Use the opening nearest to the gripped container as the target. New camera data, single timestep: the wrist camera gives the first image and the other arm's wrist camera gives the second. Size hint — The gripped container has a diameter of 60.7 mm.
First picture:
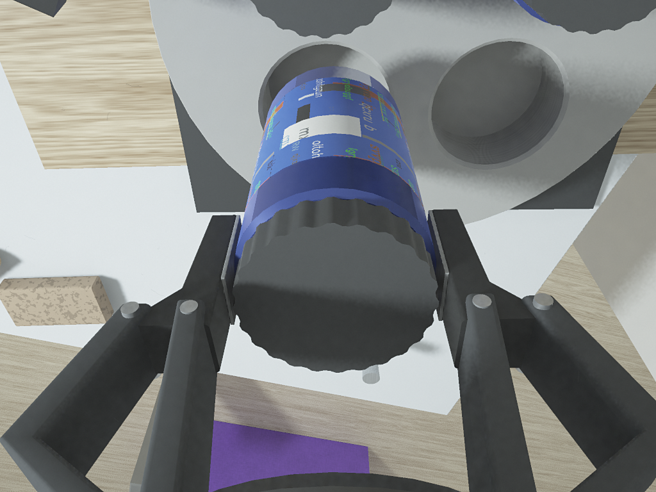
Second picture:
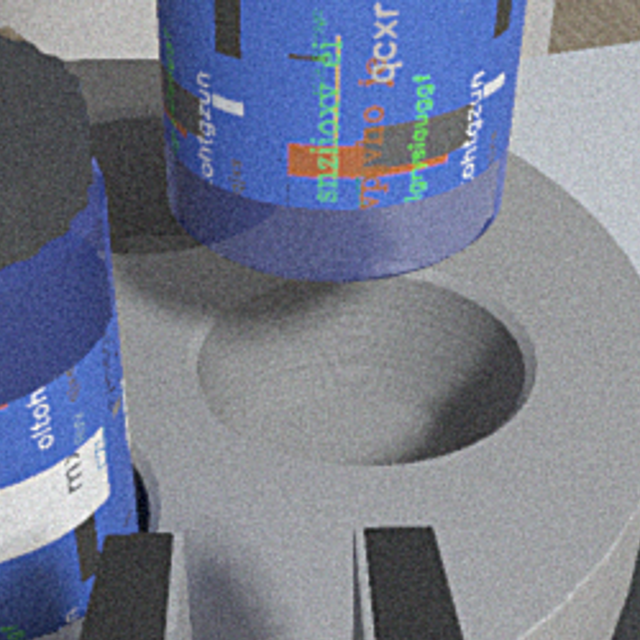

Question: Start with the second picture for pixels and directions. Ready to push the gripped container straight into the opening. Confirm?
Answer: Not yet. Shift the gripped container 6.3 mm right. Then guide it straight in.
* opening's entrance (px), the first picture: (326, 111)
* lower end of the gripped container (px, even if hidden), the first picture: (333, 131)
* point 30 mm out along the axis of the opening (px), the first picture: (326, 137)
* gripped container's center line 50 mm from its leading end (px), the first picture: (334, 190)
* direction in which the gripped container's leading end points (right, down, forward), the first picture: [0.01, -0.61, 0.79]
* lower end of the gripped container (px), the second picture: (334, 196)
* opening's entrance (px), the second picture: (360, 354)
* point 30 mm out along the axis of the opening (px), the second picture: (367, 220)
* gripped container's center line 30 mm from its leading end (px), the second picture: (339, 34)
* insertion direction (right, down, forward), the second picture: [0.02, 0.70, 0.72]
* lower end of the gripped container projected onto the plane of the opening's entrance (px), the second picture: (329, 354)
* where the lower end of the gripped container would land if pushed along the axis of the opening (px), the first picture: (333, 101)
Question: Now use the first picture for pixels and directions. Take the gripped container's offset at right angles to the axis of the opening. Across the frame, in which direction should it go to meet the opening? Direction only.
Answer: left
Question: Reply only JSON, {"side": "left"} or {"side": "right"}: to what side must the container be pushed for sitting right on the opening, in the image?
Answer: {"side": "left"}
